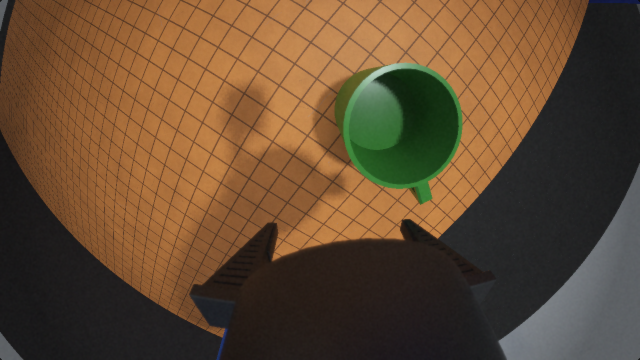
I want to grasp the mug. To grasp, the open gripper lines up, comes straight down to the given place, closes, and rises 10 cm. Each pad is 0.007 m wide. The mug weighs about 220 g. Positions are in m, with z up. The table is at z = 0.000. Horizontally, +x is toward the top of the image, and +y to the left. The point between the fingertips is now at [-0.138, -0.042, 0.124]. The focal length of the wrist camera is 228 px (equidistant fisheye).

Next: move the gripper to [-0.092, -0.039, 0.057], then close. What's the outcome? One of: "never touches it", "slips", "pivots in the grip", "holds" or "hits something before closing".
holds

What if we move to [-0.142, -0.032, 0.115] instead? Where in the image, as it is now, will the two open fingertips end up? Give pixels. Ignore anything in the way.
[264, 223] and [379, 221]

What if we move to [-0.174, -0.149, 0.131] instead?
[447, 271] and [512, 256]
